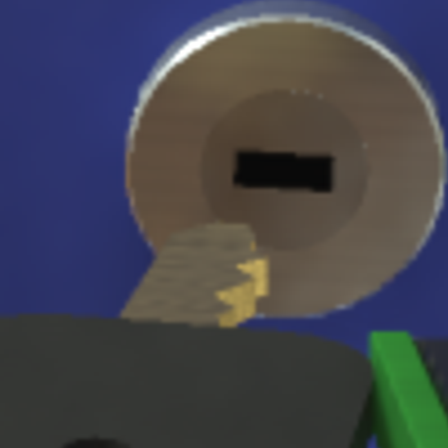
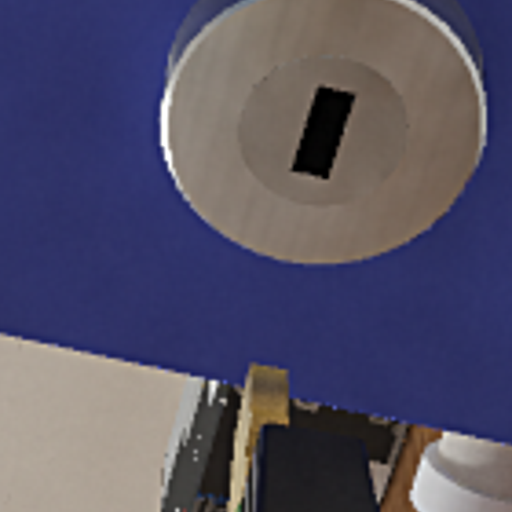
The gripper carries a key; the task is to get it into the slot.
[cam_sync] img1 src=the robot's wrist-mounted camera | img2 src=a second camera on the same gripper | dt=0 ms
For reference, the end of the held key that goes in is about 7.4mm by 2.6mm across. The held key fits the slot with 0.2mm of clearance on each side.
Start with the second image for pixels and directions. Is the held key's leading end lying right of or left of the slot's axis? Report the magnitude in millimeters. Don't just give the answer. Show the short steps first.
Tip at [266, 377], slot at [322, 132]
Gap along the axis ≈ 27.6 mm
Pushed straight in, it lands at [275, 159]
Its miss has a component of 46.5 px left
Scale that way ≈ 12.64 px/mm
Offset = 46.5 / 12.64 = 3.7 mm
Answer: left, 3.7 mm

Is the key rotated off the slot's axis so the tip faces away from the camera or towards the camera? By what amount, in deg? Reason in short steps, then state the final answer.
If it were straight, the key would be seen about 38° from end-on
It's seen about 46° from end-on
Its back end leans 46 - 38 = 8° away from the camera, so its tip points towards the camera
Answer: towards, 8°

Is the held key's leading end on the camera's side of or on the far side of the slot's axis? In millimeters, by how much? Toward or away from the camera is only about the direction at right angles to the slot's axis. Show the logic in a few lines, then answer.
The second image: tip at [266, 377], slot at [322, 132]
The first image: tip at [232, 241], slot at [284, 171]
Let g be the gap along the axis, d the offset away from the second image's camera, and s the offset to the right in the second image
s ≈ -3.7 mm
In the second image it looks 16.7 mm out along the axis: 0.53 g + 0.85 d + 0.02 s = 16.7
In the first image it looks -3.3 mm across the axis (right is positive): -0.97 d + 0.24 s = -3.3
Solving: g = 27.7 mm, d = 2.5 mm
Answer: far side, 2.5 mm
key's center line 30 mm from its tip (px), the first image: [146, 392]
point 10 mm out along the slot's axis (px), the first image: [281, 208]
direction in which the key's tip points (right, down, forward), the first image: [0.27, -0.29, 0.92]
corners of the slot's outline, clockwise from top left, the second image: [317, 84], [356, 93], [327, 179], [290, 170]
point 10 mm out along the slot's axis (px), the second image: [321, 205]
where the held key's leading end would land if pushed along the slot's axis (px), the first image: [244, 132]
